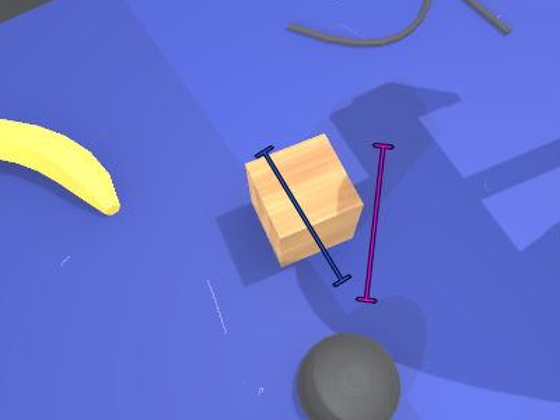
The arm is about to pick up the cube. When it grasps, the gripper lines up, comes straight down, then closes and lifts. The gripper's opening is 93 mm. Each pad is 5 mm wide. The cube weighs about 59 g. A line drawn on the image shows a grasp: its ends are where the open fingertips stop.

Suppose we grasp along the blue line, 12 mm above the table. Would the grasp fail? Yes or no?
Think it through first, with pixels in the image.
Open fingertips: (264, 151) and (342, 280)
Way in: clear.
The fingers overlap it by 34 mm from their tips.
Width at the pads: 45 mm
Once gripped, the pads press on it about 5° from head-on.
Weight: about 59 g
Center of mass: (302, 203), 1 mm horizontally from the middle of where it's gripped
The pads can hold that.
Answer: No
